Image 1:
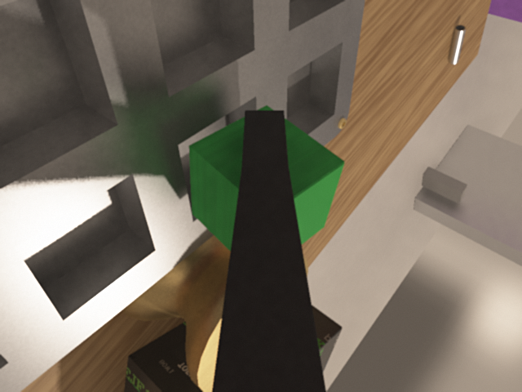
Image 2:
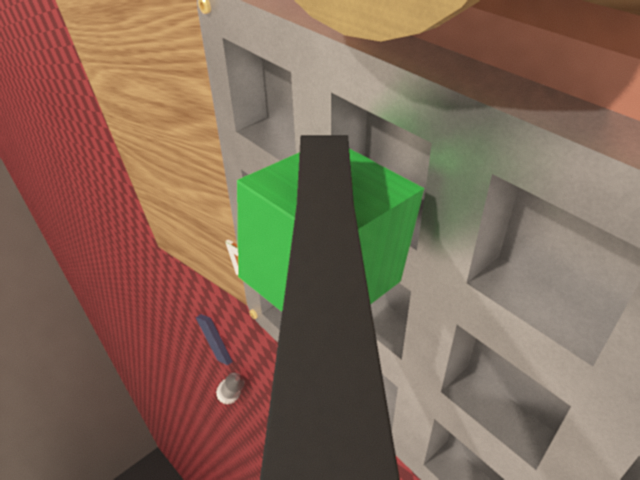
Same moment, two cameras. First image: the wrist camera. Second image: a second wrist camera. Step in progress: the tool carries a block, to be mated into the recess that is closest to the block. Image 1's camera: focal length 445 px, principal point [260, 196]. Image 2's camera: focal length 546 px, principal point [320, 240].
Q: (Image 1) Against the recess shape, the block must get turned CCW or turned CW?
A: CCW
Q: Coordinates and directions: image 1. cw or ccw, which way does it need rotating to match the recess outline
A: ccw
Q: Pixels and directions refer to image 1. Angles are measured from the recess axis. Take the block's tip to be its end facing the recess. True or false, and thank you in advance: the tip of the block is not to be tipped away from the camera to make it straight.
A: False
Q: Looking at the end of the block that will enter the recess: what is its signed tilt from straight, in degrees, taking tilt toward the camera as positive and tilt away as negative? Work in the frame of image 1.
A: 2.5°
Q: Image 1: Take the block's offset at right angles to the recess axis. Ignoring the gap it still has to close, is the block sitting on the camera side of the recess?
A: Yes
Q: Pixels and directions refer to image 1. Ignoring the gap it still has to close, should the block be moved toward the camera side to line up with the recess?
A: No
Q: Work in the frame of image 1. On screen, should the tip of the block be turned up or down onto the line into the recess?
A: down
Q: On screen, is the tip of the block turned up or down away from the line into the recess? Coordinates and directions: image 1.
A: up
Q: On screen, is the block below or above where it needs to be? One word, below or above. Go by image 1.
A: above
